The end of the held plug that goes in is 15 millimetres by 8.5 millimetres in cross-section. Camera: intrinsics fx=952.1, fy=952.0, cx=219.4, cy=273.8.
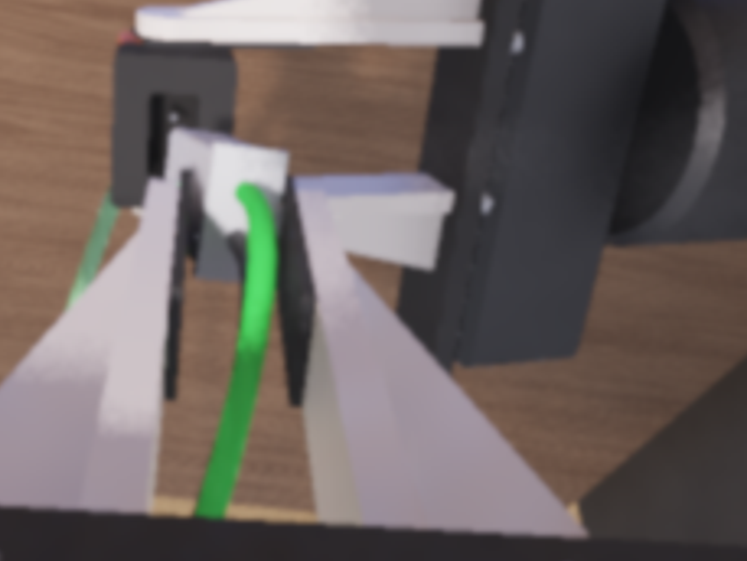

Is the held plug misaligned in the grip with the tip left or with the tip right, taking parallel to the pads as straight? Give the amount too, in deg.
12.2 deg left

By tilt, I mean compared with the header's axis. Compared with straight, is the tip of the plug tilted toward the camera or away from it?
The tip is tilted 9.0° away from the camera.

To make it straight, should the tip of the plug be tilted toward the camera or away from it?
The tip should be tilted 9.0° toward the camera.
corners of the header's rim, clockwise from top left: [149, 92], [200, 95], [194, 178], [146, 176]

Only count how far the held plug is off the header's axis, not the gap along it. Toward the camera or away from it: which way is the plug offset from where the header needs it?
Toward

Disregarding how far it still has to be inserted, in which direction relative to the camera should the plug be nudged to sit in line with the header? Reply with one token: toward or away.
away

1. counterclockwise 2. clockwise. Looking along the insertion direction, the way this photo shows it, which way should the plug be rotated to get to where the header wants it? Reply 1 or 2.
1

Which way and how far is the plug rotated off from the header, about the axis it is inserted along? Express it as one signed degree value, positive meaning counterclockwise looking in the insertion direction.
-6.4°
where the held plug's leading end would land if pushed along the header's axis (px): [187, 128]
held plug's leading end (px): [193, 181]
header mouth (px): [172, 136]
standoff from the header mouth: 30 mm

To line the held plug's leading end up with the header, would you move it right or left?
left

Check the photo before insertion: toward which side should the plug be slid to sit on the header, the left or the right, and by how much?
The left, 3 mm
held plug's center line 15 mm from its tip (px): [215, 197]
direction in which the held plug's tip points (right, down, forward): [-0.23, -0.24, 0.94]
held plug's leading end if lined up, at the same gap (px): [175, 191]

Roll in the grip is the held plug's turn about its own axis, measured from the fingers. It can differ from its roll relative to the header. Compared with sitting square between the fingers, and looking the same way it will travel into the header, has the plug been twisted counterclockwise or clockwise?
clockwise

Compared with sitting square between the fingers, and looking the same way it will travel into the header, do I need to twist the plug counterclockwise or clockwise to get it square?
counterclockwise
